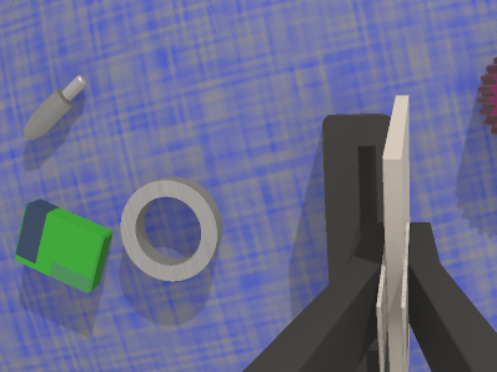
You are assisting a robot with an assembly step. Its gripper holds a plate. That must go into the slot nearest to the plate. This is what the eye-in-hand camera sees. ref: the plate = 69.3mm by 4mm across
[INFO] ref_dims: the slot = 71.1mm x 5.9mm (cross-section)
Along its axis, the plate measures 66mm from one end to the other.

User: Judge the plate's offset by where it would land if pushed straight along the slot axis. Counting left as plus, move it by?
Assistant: 11 mm
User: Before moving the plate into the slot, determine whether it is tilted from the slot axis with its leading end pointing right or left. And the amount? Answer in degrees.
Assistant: Right, 8°
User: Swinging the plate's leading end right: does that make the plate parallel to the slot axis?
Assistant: No
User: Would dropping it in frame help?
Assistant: Yes
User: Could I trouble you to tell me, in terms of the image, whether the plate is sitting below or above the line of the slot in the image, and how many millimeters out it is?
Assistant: Above, 19 mm
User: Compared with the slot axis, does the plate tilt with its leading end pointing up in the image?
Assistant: Yes
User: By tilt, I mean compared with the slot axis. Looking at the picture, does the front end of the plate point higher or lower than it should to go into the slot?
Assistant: higher
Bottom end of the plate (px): [403, 199]
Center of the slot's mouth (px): [369, 246]
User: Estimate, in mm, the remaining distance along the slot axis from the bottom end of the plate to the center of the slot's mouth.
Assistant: Can't tell exactly when looking along the axis: roughly 7 to 30 mm. A look from the side would settle it.
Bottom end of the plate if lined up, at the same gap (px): [372, 256]
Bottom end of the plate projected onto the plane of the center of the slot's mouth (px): [399, 192]
